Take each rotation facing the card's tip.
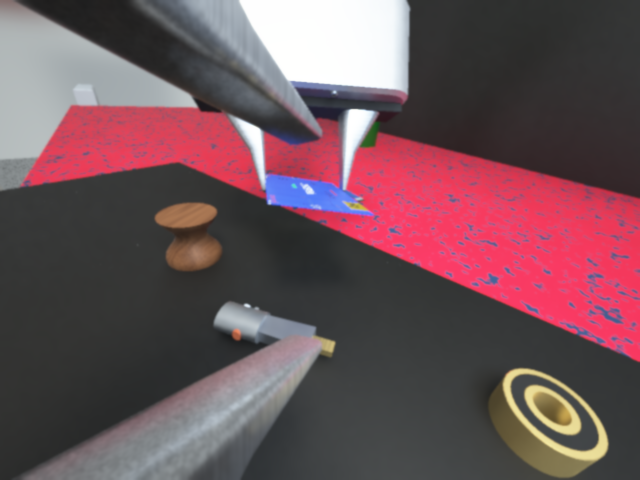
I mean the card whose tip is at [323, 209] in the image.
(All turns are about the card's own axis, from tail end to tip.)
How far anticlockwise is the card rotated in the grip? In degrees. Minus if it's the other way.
-8
